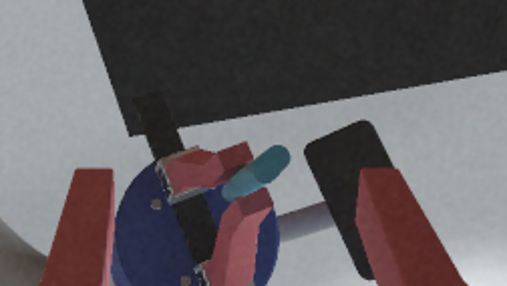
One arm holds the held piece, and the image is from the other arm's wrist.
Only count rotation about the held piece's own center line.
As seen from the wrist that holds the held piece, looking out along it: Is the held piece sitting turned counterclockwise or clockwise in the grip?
Clockwise
